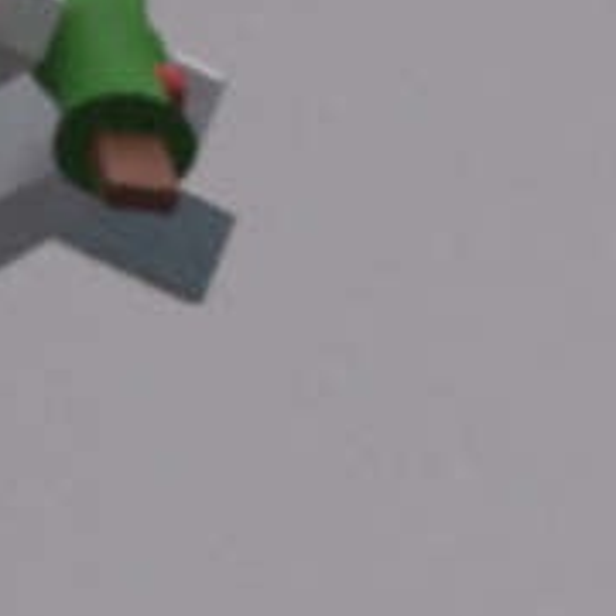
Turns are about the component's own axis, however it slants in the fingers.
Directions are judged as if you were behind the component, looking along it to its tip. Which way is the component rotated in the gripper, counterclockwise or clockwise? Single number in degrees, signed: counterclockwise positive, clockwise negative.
-21
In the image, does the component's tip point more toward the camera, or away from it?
Toward
